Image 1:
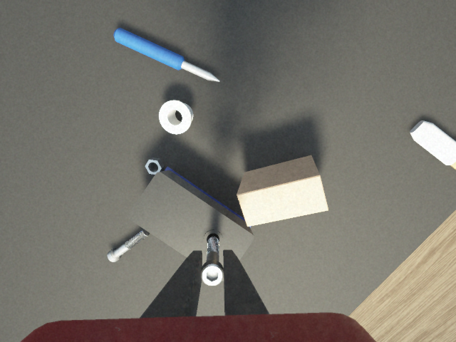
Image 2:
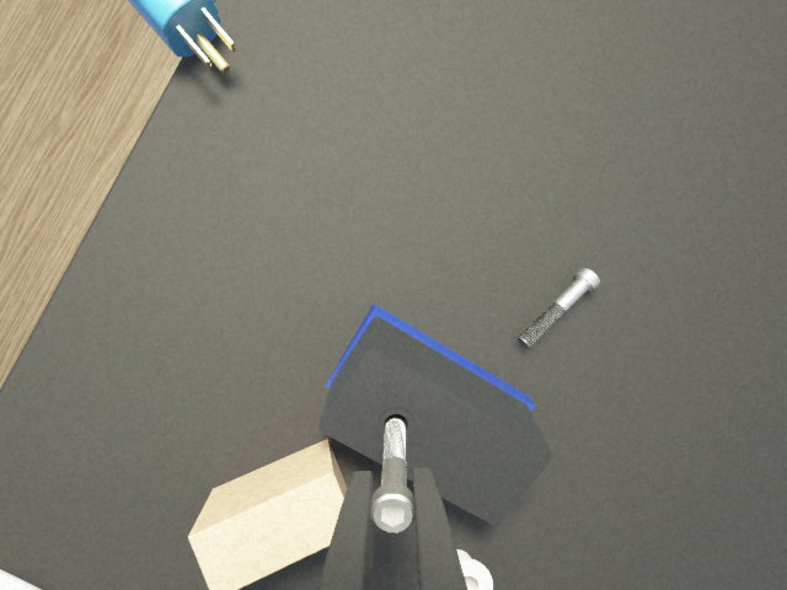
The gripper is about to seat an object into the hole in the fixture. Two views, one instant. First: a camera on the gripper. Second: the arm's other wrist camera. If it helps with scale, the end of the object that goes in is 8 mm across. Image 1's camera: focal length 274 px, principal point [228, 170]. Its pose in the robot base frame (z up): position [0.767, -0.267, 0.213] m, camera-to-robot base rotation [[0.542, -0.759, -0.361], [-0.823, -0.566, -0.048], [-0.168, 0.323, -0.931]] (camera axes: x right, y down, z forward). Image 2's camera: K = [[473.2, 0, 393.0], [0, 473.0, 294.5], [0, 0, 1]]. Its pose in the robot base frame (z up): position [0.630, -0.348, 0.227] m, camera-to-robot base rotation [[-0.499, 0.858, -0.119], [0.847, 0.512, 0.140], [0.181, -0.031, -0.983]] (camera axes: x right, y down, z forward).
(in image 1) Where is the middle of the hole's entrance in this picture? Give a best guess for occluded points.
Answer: [213, 239]
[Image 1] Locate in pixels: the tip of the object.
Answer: [213, 241]
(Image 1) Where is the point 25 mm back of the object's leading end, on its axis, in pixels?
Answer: [212, 255]
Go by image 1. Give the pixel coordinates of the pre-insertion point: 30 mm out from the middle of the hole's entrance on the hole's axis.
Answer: [212, 253]
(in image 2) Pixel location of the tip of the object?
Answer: [395, 427]
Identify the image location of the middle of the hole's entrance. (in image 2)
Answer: [396, 425]
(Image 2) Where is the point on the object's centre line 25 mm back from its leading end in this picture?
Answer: [394, 463]
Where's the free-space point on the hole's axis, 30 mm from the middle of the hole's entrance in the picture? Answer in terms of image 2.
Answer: [396, 474]
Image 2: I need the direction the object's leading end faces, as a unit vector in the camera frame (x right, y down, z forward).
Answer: [0.02, -0.21, 0.98]
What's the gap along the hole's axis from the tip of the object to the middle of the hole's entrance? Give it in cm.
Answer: 0.29 cm
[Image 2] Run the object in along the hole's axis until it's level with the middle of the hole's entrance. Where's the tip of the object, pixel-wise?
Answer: [395, 423]
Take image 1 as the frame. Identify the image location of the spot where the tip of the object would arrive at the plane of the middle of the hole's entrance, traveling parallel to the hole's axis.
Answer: [213, 240]
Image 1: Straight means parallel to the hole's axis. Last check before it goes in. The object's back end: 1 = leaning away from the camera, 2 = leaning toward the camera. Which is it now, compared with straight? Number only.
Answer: 1
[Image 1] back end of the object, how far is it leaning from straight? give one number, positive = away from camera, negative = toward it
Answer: +4°
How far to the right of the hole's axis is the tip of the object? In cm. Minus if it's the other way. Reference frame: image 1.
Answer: 0.04
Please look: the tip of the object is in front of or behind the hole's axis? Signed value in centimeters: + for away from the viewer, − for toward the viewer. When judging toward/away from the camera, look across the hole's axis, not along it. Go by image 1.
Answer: 0.07
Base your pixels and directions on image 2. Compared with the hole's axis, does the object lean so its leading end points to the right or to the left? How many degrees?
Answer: right, 1°
